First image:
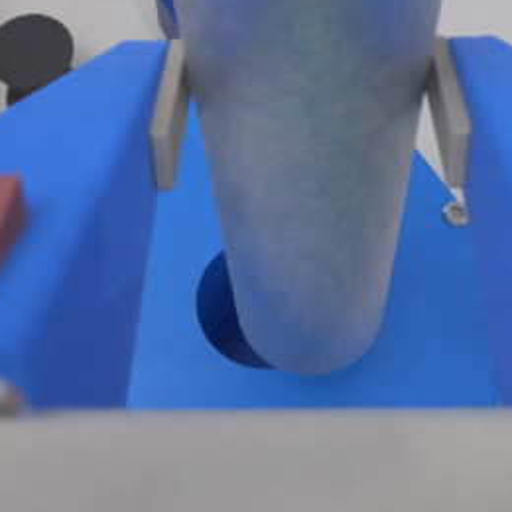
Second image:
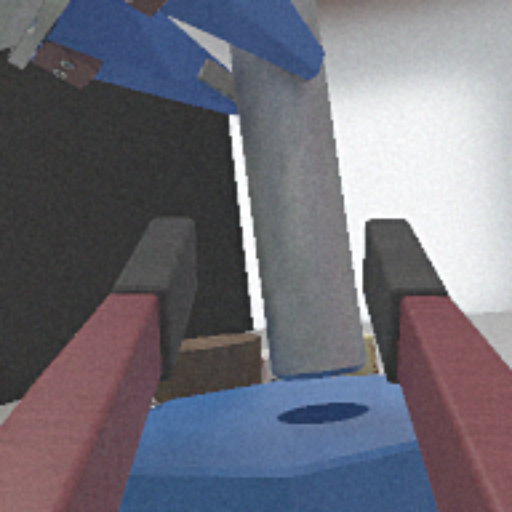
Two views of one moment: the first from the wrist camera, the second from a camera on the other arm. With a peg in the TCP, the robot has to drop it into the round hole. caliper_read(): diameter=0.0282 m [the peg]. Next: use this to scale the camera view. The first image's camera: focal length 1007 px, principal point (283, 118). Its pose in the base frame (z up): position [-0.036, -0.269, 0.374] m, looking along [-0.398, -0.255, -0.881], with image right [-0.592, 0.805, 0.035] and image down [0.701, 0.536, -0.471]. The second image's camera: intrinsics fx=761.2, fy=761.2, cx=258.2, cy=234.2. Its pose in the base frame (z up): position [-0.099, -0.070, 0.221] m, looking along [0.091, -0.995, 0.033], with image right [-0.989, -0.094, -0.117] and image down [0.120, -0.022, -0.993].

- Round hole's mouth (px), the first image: (264, 300)
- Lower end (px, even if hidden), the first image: (310, 305)
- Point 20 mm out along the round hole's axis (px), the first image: (266, 267)
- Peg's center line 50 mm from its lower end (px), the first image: (309, 196)
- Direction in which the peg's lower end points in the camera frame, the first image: [0.03, 0.49, 0.87]
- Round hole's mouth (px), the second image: (323, 413)
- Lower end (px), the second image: (320, 374)
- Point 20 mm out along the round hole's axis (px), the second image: (315, 347)
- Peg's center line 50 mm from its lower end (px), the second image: (297, 206)
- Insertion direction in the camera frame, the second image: [0.12, 0.99, -0.03]
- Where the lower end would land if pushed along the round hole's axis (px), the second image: (325, 419)
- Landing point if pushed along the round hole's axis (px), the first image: (306, 325)

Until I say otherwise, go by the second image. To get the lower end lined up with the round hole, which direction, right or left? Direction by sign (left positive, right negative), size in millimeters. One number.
0.6

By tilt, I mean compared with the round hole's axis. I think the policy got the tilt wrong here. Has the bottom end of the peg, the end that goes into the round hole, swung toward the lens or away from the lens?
toward

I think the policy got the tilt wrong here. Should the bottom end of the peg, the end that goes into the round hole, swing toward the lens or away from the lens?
away

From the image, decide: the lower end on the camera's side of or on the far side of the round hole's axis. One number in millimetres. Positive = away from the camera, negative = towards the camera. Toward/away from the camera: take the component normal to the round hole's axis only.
-10.1

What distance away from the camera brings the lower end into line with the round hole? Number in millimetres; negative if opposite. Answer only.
10.1

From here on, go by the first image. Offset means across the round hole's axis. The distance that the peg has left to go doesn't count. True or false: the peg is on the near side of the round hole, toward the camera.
True

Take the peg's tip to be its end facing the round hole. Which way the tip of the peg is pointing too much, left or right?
It points too much to the right.
